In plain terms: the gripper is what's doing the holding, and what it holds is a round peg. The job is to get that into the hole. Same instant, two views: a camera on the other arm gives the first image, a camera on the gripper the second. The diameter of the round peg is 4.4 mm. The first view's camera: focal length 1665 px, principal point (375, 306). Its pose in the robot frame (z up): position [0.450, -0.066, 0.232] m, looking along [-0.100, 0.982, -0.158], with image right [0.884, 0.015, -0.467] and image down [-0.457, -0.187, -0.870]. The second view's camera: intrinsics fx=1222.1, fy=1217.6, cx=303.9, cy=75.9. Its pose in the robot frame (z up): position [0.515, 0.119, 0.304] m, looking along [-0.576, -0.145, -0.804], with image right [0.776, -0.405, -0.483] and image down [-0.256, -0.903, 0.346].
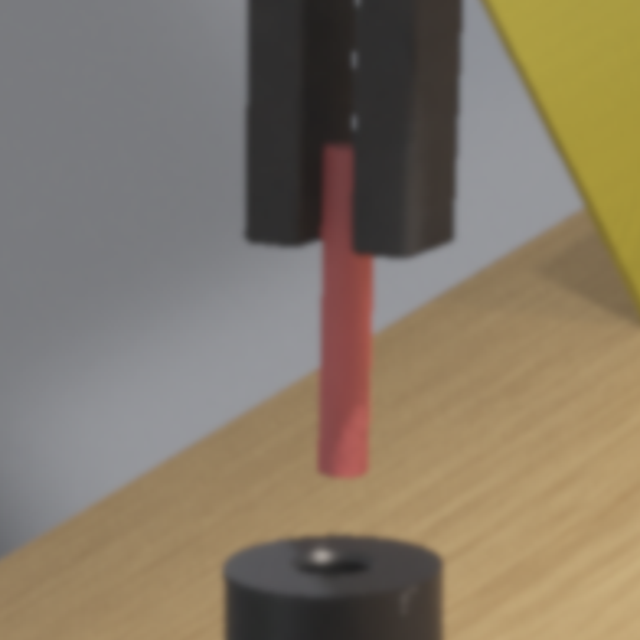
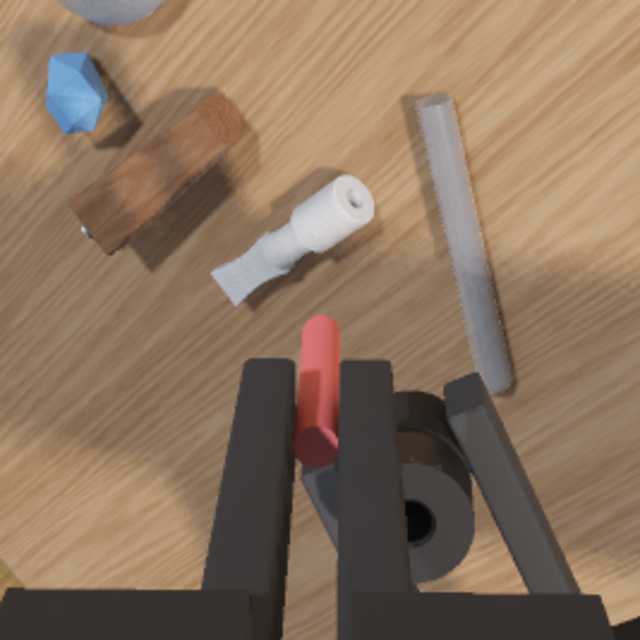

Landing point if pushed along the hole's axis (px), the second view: (321, 331)
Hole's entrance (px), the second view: (410, 523)
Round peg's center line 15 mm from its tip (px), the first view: (347, 296)
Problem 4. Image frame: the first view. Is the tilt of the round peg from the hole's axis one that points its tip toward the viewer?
No
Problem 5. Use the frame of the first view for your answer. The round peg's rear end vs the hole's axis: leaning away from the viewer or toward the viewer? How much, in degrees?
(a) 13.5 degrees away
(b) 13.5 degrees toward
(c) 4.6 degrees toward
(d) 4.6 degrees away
c
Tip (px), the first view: (342, 470)
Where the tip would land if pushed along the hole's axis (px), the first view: (342, 478)
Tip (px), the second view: (321, 333)
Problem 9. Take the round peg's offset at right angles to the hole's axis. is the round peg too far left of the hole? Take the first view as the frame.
no
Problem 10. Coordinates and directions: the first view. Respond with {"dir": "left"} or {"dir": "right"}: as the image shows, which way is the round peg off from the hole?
{"dir": "right"}
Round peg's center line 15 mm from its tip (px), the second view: (318, 389)
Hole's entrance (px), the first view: (333, 563)
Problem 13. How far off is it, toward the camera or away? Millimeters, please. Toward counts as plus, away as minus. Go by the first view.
-26 mm
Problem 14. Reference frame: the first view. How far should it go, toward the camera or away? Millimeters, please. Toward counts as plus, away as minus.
+26 mm
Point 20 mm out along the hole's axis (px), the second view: (407, 619)
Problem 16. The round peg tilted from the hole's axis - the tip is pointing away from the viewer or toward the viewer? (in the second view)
Toward
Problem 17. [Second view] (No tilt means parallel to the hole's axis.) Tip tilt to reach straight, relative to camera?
2.8° away from the camera.
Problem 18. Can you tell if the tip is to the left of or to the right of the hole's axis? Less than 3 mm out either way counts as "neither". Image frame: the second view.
Left
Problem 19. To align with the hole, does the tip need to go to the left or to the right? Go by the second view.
Right
